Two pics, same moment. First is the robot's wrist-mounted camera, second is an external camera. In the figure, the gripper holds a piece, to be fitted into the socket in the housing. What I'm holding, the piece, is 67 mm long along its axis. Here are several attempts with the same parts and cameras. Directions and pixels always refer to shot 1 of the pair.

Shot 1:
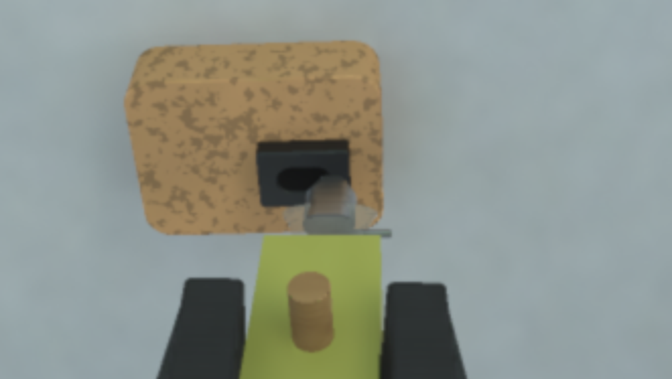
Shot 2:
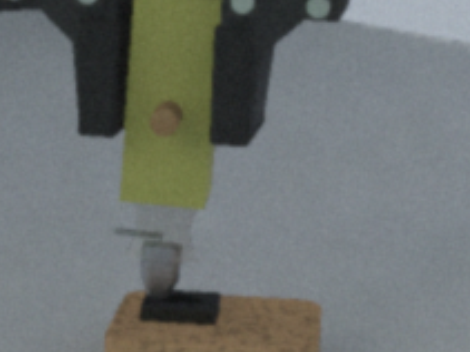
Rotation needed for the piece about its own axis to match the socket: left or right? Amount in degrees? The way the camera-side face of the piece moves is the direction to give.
Right, 1 degree
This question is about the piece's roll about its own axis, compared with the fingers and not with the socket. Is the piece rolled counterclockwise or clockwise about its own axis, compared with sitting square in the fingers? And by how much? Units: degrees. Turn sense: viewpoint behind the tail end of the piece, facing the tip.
Counterclockwise, 4 degrees
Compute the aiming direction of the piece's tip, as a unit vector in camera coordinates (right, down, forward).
[0.04, -0.51, 0.86]

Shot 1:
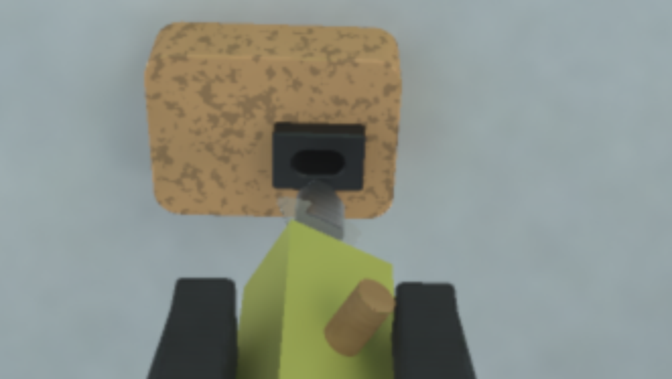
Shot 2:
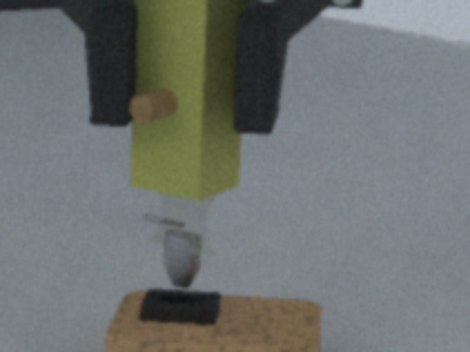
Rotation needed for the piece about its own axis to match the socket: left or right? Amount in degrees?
Left, 28 degrees
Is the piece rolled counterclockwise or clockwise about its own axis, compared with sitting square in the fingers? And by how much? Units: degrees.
Clockwise, 28 degrees
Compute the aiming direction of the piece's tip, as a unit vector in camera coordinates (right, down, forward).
[0.00, -0.48, 0.88]

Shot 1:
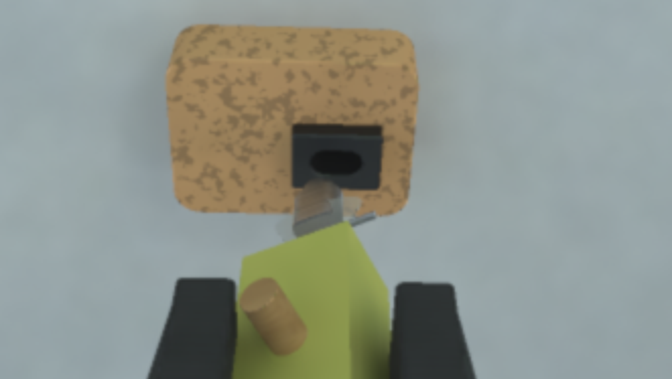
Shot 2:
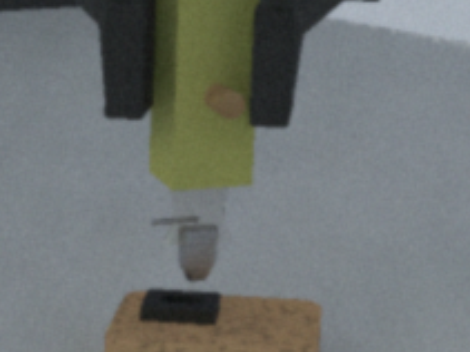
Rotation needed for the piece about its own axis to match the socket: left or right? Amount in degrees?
Right, 26 degrees
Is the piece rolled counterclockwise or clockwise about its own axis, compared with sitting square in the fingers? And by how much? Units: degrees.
Counterclockwise, 26 degrees
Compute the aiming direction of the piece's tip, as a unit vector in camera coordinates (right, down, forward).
[0.00, -0.50, 0.87]
